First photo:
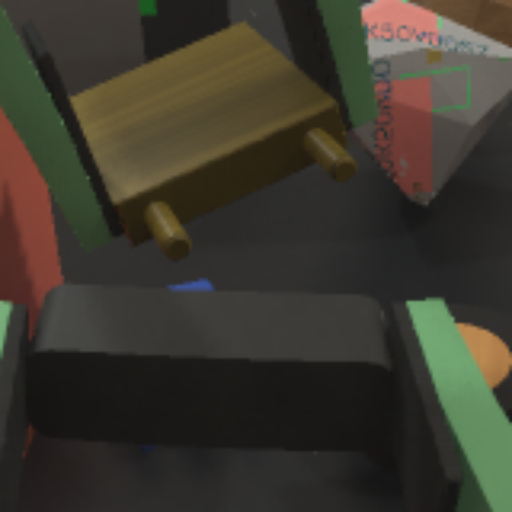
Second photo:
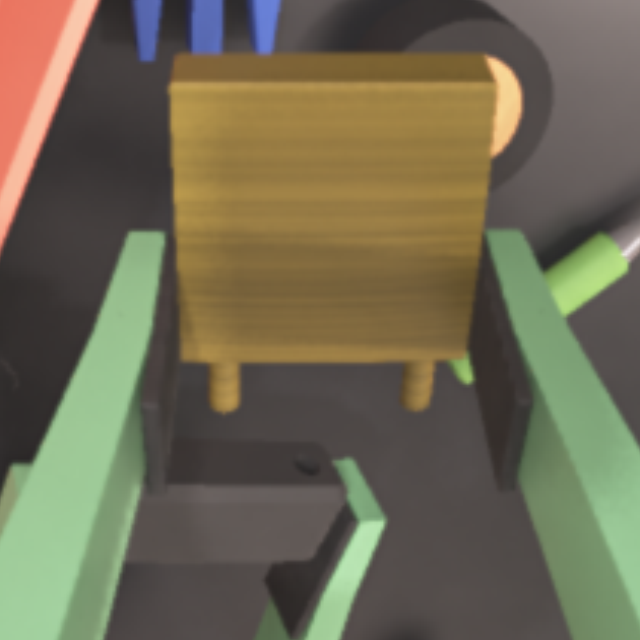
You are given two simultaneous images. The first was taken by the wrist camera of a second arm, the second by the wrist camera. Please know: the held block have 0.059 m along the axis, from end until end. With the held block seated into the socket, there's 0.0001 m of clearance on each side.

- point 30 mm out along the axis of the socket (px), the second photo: [294, 329]
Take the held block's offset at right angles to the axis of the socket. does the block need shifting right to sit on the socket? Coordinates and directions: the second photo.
no
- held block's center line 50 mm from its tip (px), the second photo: [332, 127]
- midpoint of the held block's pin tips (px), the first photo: [263, 210]
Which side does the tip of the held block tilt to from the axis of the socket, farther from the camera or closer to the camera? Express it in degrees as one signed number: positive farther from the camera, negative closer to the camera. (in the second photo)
11
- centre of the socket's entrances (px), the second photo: [231, 464]
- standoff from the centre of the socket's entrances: 21.1 mm
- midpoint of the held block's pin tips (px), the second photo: [319, 405]
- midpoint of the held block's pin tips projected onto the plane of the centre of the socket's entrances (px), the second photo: [272, 496]
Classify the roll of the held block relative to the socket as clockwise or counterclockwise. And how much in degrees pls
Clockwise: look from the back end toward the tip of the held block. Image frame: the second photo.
clockwise, 19°
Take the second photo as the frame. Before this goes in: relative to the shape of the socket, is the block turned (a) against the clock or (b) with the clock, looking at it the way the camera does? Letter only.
b
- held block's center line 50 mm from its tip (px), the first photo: [171, 96]
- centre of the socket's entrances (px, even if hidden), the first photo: [226, 325]
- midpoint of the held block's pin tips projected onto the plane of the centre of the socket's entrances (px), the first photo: [265, 282]
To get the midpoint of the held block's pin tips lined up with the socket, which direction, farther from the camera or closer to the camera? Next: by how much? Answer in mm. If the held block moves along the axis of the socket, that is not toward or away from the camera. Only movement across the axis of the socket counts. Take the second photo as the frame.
farther, 3.2 mm
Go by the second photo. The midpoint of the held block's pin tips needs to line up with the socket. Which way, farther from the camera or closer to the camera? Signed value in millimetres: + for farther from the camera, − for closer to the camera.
3.2
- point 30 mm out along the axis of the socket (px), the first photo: [229, 223]
